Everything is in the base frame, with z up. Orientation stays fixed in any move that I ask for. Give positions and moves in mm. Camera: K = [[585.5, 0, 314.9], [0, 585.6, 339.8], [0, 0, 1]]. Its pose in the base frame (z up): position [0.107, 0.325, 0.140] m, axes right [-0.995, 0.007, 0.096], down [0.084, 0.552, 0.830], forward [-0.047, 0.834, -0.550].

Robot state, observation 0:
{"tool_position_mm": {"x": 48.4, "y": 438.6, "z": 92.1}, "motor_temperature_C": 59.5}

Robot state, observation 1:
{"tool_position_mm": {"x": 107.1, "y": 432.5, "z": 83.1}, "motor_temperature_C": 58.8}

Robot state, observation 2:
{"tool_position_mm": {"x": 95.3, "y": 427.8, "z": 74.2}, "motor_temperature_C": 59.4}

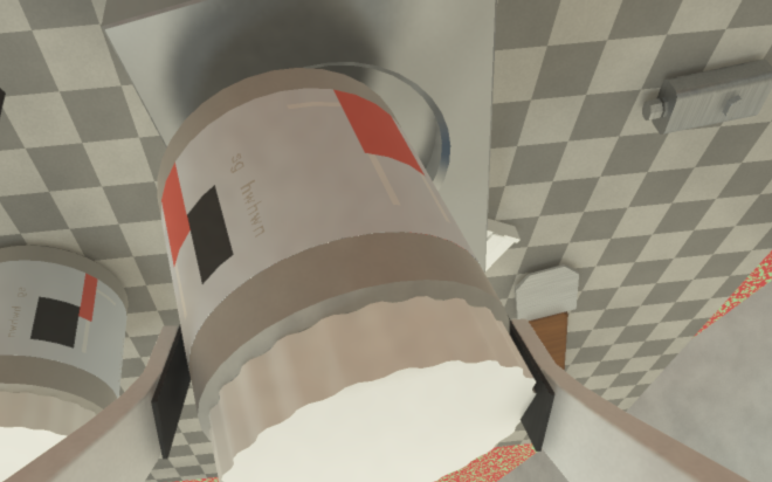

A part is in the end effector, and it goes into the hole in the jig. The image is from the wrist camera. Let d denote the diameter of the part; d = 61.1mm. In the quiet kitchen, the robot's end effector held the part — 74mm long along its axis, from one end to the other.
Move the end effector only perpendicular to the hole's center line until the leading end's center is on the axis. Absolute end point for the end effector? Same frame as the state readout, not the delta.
{"x": 81.1, "y": 440.5, "z": 74.2}
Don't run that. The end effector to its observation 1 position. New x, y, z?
{"x": 107.1, "y": 432.5, "z": 83.1}
